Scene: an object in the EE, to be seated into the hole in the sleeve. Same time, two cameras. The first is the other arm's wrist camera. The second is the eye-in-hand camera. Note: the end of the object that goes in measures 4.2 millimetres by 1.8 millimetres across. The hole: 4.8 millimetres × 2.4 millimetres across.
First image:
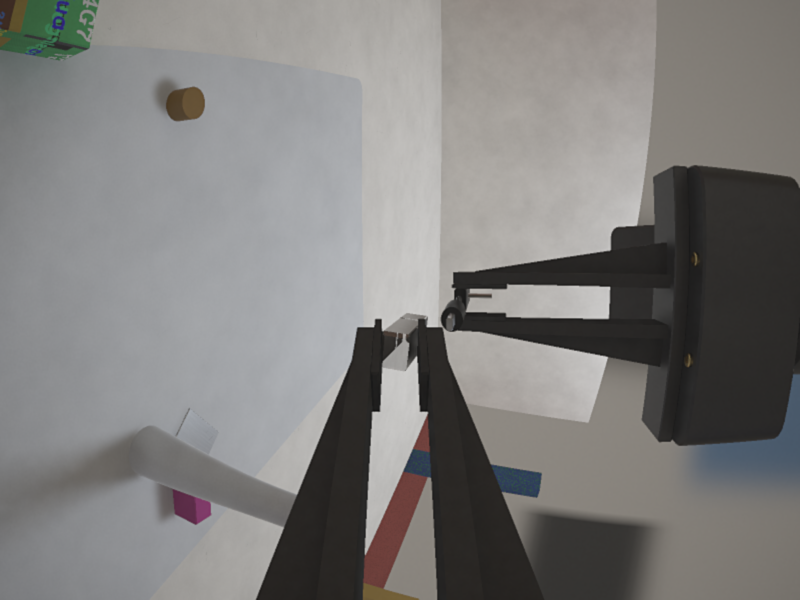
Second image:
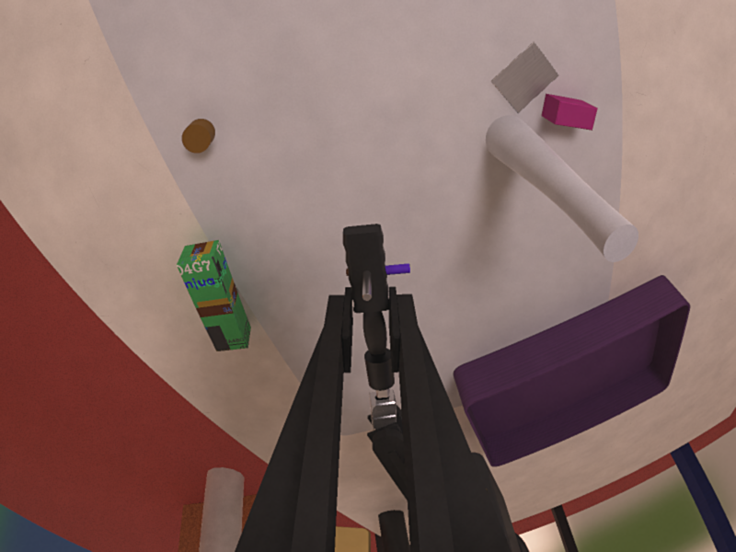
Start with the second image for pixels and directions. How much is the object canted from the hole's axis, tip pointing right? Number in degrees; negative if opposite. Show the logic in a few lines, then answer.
Tip at [383, 395]
50 mm back along its center line: [365, 256]
If it were straight, that would be at [375, 257]
The difference has a component of 9.7 px left
At about 4.24 px/mm, that's 9.7 / 4.24 = 2.3 mm
Its back end leans asin(2.3 / 50) = 3° that way, so its tip points right
So: 3
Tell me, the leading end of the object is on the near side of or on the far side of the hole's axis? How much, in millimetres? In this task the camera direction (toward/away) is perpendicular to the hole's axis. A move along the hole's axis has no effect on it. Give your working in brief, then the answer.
The second image: tip at [383, 395], hole at [382, 396]
The first image: tip at [449, 324], hole at [415, 329]
Let g be the gap along the axis, d the offset away from the second image's camera, and s the offset to the right in the second image
s ≈ 0.3 mm
In the second image it looks 0.5 mm out along the axis: 0.63 g + 0.78 d = 0.5
In the first image it looks 8.0 mm out along the axis: 0.29 g - 0.64 d - 0.71 s = 8.0
Solving: g = 10.7 mm, d = -8.0 mm
So: Near side, 8.0 mm
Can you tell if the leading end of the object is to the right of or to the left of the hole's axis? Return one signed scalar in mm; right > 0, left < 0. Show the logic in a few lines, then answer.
Tip at [383, 395], hole at [382, 396]
Gap along the axis ≈ 10.5 mm
Pushed straight in, it lands at [384, 415]
Its miss has a component of 1.0 px right
Scale that way ≈ 2.98 px/mm
Offset = 1.0 / 2.98 = 0.3 mm
So: 0.3
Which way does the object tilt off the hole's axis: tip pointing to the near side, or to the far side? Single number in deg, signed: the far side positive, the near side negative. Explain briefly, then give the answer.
If it were straight, the object would be seen about 39° from end-on
It's seen about 41° from end-on
Its back end leans 41 - 39 = 2° to the far side, so its tip points to the near side
So: -2
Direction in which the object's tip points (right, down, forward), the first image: [-0.22, 0.19, -0.96]
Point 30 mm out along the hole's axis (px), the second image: [378, 332]
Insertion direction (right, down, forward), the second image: [0.06, 0.83, 0.56]
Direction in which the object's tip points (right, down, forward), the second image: [0.11, 0.83, 0.54]
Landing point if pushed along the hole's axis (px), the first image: [444, 332]
